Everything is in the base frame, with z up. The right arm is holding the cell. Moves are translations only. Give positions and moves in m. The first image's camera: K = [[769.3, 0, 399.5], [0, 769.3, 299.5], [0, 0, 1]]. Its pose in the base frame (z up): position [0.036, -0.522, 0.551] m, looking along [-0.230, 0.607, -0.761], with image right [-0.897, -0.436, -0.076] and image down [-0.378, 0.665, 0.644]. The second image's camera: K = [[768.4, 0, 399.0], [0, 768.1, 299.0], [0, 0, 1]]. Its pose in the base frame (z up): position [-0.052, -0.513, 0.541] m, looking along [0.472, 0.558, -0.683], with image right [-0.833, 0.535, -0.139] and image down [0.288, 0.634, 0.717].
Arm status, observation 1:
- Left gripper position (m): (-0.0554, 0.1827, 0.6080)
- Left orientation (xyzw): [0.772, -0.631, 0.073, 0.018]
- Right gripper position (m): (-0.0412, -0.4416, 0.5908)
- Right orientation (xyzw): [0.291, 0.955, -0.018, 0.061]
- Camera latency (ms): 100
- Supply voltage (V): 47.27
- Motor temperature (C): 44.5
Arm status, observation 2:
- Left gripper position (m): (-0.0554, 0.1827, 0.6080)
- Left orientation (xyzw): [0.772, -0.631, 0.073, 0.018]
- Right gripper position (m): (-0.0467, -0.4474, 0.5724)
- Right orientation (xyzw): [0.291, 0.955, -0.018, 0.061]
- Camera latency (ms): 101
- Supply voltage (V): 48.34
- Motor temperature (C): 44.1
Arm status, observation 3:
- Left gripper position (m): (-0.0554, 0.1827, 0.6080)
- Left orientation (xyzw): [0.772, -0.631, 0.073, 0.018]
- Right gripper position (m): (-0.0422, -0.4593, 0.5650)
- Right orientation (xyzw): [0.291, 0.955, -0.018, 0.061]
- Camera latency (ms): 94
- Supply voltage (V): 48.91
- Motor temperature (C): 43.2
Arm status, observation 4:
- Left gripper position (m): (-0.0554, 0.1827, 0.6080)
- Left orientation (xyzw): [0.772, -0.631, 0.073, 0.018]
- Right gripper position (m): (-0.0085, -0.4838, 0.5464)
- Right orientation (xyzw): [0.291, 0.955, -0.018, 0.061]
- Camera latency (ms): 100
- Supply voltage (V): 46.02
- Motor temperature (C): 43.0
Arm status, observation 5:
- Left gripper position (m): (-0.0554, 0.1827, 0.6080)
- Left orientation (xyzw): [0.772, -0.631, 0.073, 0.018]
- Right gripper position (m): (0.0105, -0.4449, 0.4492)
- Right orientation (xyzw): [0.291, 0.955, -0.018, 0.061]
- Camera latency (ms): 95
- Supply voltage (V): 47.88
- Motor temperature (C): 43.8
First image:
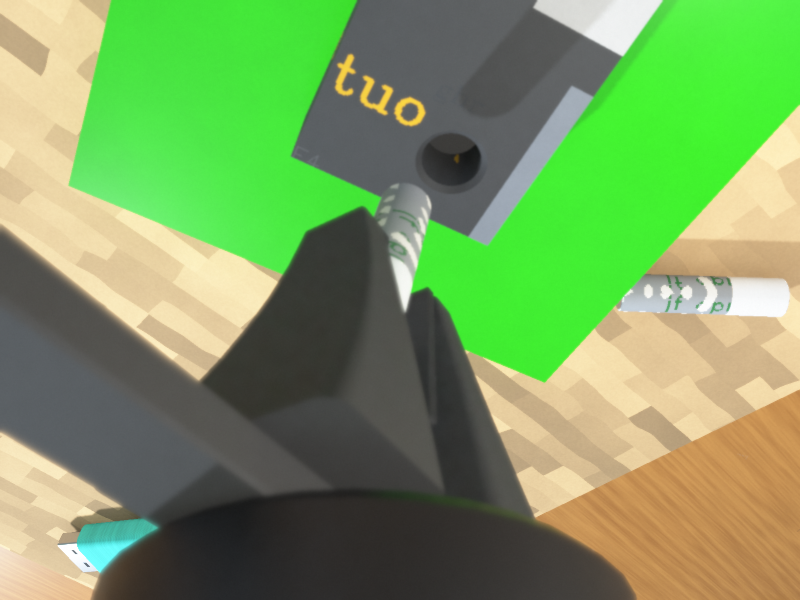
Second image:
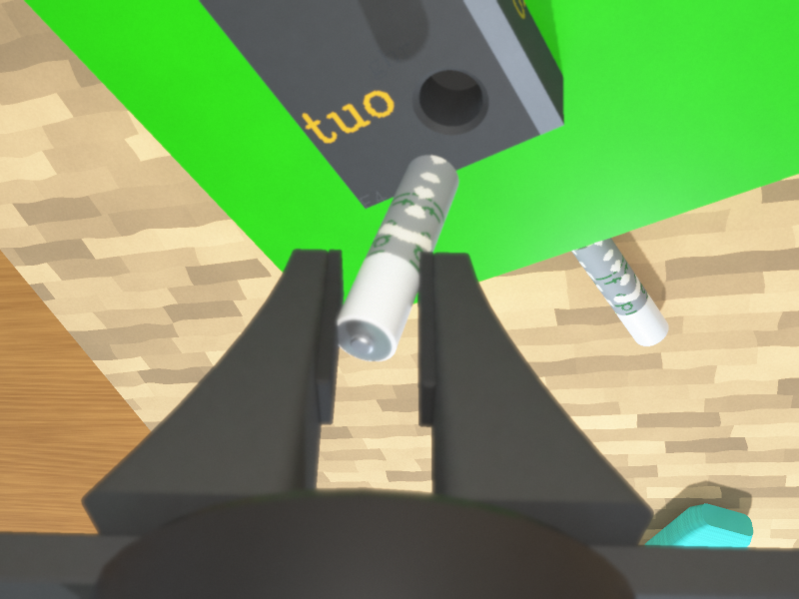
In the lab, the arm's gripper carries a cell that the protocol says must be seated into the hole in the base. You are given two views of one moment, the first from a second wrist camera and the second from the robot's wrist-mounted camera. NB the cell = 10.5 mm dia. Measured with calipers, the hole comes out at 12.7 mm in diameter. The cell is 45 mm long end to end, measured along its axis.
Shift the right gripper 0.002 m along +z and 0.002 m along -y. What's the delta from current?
(0.0000, -0.0020, 0.0020)
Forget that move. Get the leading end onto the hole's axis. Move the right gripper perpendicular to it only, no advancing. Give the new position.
(0.0040, -0.4517, 0.4492)
